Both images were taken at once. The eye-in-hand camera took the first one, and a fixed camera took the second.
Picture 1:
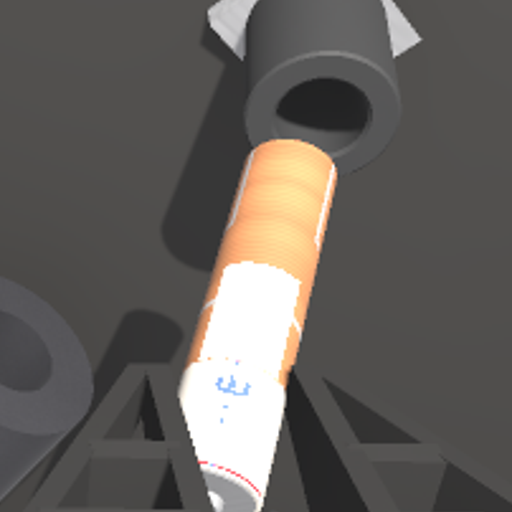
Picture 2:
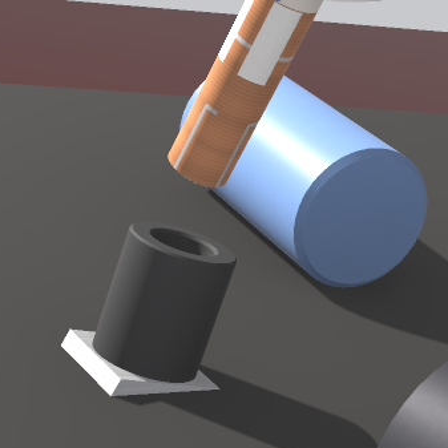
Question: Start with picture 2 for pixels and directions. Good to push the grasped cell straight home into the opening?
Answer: No. Tilt the grasped cell's back end 8° to the left and 12° away from the viewer, pivoting on its tip. Move the grasped cell 1.8 mm to the right and 3.9 mm away from the viewer. Then guide it straight in.
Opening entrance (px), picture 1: x=320, y=120
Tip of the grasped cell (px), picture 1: x=290, y=170
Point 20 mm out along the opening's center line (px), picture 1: x=328, y=219
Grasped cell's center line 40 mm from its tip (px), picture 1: x=214, y=461
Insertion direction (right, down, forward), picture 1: [0.18, -0.69, 0.70]
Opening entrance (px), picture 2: x=183, y=242
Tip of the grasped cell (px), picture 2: x=196, y=170
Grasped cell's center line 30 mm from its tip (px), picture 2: x=282, y=3
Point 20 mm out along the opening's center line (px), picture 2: x=223, y=126
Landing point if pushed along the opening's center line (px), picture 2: x=171, y=244
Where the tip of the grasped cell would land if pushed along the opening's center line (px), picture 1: x=288, y=109
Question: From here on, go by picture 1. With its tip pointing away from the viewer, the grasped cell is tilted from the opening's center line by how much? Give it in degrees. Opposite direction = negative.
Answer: -8
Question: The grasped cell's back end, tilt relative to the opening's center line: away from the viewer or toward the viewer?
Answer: Away
